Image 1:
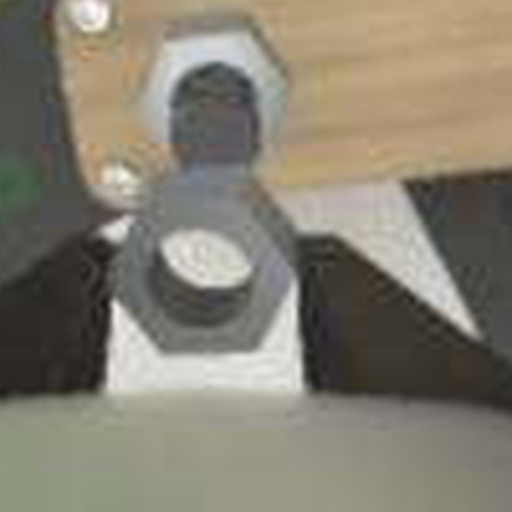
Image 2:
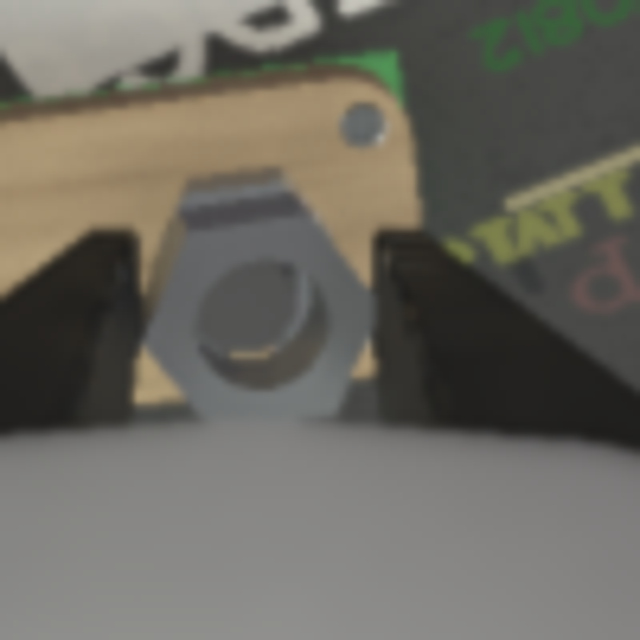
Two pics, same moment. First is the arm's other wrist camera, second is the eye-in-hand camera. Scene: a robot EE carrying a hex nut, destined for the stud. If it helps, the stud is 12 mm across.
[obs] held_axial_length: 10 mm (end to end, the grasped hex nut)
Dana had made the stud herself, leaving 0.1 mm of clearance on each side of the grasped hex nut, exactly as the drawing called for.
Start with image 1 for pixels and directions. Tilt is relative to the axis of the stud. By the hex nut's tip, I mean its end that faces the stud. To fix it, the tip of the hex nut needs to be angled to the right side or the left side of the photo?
It needs to be angled to the left side.

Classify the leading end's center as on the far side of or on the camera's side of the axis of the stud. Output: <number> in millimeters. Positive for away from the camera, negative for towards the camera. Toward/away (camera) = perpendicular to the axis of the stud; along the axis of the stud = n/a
5

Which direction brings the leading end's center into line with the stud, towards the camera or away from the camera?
Towards

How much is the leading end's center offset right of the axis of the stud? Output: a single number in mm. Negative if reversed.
-1
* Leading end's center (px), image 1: (211,241)
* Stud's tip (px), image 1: (215,144)
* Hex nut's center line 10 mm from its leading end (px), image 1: (199,279)
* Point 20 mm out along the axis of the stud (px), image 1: (216,208)
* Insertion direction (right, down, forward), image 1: [0.00, -0.47, 0.88]
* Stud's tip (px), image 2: (243,304)
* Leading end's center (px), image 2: (247,297)
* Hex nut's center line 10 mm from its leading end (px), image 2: (262,325)
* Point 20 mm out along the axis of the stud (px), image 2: (241,360)
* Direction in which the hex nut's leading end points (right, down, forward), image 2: [-0.14, -0.27, 0.95]
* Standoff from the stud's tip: 17 mm
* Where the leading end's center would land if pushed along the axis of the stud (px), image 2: (248,254)
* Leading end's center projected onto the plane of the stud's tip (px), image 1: (211,184)
